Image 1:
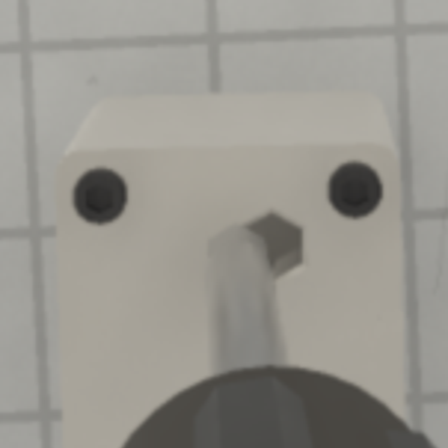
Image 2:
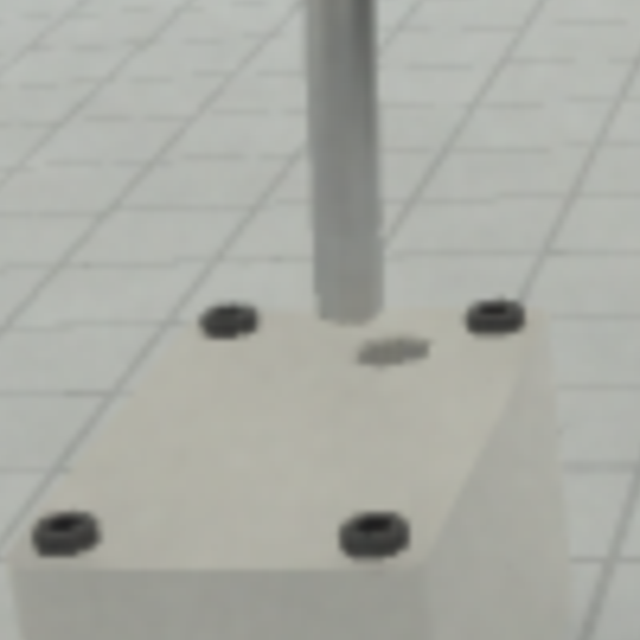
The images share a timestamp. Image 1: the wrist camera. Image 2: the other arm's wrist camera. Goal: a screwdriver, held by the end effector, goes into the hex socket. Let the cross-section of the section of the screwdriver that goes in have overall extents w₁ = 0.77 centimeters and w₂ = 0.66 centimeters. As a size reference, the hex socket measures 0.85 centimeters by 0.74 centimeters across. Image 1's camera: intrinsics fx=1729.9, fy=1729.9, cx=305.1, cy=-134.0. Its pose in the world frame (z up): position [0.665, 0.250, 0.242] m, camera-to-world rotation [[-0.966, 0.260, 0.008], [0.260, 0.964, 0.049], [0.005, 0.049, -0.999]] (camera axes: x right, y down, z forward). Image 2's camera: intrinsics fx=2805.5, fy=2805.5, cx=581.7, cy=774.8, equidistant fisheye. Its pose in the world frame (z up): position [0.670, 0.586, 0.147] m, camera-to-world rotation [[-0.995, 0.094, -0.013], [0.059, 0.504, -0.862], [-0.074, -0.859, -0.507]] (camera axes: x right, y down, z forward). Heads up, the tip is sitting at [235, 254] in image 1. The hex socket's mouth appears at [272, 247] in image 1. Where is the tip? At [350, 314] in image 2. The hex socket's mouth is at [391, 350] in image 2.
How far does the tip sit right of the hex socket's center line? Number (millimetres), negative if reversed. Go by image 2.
-3.9
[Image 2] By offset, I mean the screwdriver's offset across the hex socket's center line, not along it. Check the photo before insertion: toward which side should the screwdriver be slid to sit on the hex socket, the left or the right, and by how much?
The right, 3.9 mm
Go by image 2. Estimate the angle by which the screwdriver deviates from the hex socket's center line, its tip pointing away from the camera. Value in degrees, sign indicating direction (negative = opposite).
-1
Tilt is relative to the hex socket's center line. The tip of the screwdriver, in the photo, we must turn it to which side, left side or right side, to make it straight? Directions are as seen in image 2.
right
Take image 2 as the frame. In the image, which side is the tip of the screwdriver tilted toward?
Left
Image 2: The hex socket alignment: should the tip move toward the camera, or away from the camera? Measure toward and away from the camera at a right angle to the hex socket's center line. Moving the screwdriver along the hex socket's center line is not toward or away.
Toward
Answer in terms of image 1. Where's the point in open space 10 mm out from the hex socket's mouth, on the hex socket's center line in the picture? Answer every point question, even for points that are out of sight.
[270, 271]
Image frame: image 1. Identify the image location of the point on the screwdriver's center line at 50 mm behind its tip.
[251, 383]
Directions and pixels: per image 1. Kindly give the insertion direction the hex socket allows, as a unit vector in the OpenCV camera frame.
[0.00, -0.05, 1.00]
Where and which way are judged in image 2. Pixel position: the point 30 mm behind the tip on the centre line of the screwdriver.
[340, 45]
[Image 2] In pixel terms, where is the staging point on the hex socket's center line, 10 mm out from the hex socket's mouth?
[381, 263]
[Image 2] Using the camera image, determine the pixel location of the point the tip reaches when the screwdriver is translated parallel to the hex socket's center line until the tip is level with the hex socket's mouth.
[354, 349]
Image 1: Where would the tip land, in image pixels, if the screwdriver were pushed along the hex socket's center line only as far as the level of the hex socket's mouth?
[236, 245]
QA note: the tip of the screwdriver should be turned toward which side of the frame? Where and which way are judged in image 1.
Right
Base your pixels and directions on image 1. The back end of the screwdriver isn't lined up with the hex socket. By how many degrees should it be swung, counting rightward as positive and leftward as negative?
-3°
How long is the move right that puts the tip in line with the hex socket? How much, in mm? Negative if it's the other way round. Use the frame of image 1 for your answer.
4.3
